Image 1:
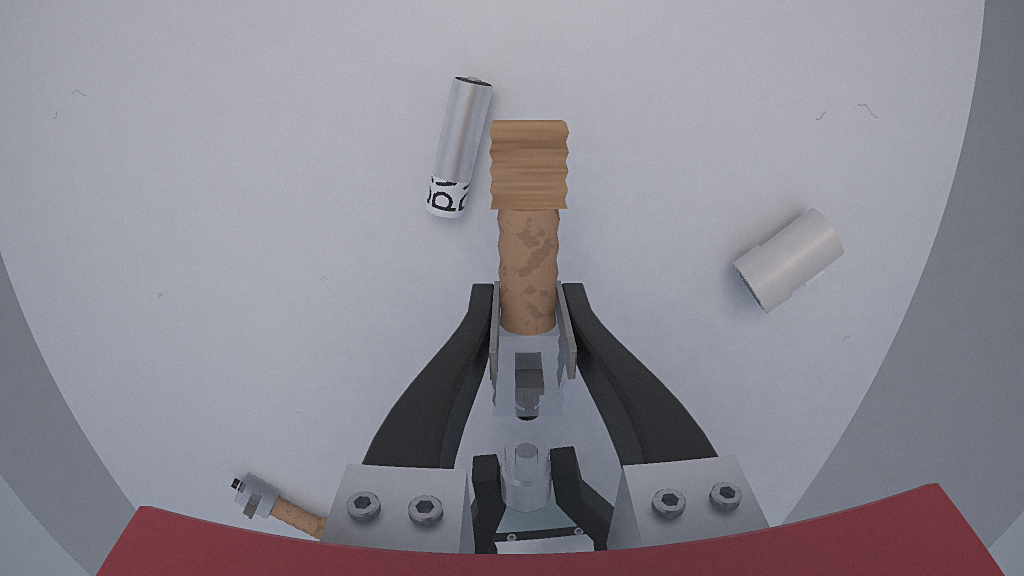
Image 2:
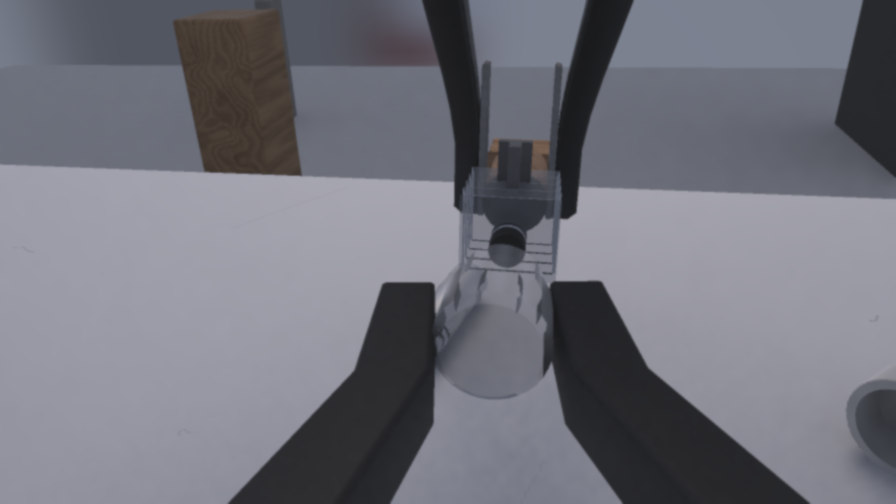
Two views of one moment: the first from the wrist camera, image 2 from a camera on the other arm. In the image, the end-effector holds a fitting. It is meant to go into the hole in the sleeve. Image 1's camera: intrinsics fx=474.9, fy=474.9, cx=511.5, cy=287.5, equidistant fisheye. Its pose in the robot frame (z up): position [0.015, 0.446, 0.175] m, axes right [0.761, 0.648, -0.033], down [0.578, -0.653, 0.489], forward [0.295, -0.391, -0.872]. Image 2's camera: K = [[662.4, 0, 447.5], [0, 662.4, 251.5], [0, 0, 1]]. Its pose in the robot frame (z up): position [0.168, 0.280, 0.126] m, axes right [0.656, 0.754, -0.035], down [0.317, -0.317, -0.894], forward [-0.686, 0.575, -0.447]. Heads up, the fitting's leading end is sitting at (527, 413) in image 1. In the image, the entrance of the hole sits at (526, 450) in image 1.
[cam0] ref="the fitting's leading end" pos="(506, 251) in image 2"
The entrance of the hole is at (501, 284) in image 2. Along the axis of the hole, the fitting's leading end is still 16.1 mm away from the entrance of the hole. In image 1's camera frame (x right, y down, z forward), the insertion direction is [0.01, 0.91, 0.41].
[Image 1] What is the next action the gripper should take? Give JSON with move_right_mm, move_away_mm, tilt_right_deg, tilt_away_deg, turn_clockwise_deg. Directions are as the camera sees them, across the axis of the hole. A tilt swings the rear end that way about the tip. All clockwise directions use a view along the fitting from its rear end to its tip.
{"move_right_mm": 0.0, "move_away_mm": 0.0, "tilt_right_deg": 0, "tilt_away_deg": 0, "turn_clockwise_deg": 0}
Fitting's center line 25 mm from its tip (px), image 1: (527, 346)
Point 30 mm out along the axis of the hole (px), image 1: (527, 378)
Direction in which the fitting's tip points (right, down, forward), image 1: [0.01, 0.91, 0.41]
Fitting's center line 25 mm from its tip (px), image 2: (512, 212)
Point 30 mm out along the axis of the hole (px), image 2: (510, 228)
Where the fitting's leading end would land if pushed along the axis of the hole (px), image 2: (501, 284)
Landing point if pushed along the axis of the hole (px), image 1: (526, 450)
